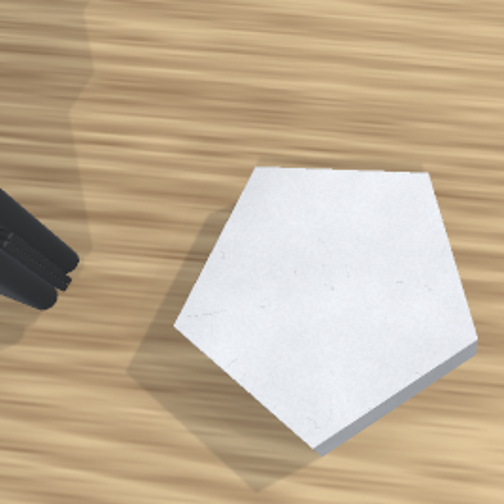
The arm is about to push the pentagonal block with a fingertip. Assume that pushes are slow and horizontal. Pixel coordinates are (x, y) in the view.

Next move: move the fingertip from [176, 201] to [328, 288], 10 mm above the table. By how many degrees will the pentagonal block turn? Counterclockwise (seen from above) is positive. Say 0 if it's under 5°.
0
